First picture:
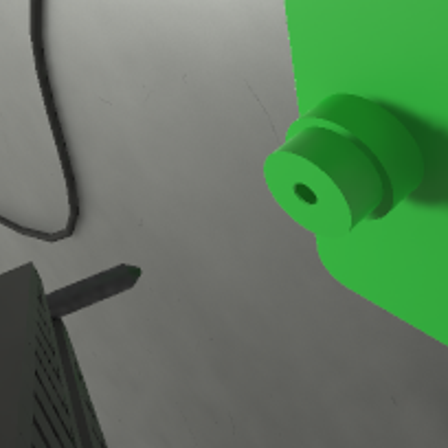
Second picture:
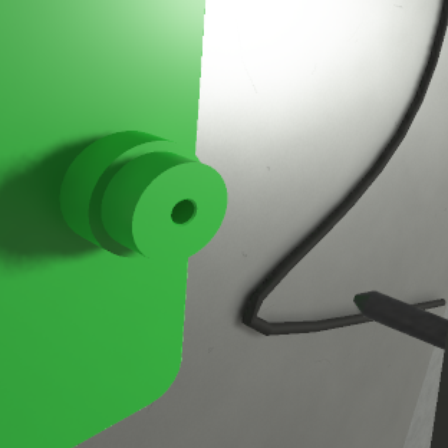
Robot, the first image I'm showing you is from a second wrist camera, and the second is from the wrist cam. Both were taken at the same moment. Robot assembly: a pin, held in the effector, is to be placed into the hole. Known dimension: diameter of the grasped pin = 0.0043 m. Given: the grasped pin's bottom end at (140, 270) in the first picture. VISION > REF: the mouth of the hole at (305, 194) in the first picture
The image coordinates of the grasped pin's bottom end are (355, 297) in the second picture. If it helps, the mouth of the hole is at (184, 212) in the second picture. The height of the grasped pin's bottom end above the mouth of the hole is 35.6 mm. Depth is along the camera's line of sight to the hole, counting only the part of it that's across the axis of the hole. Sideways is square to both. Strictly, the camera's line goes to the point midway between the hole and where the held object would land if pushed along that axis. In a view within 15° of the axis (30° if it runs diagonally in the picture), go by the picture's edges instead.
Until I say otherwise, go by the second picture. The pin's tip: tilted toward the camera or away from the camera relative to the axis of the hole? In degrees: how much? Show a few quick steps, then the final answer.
If it were straight, the pin would be seen about 61° from end-on
It's seen about 75° from end-on
Its tail end leans 75 - 61 = 14° away from the camera, so its tip points toward the camera
Final answer: 14° toward
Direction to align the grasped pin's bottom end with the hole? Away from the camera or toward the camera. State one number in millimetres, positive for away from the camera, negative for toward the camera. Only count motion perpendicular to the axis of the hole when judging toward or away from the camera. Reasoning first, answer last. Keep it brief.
The second picture: tip at (355, 297), hole at (184, 212)
The first picture: tip at (140, 270), hole at (305, 194)
Let g be the gap along the axis, d the offset away from the second picture's camera, and s the offset downward in the second picture
s ≈ 1.5 mm
In the second picture it looks 29.0 mm out along the axis: 0.65 g + 0.76 d - 0.01 s = 29.0
In the first picture it looks -7.7 mm across the axis (down is positive): -1.0 d - 0.06 s = -7.7
Solving: g = 35.7 mm, d = 7.6 mm
Final answer: -7.6
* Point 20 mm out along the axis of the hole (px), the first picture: (231, 256)
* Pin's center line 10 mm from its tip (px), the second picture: (411, 320)
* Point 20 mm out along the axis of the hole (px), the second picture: (262, 246)
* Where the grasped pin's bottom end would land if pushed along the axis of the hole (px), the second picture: (208, 232)
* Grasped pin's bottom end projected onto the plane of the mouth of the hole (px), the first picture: (277, 161)
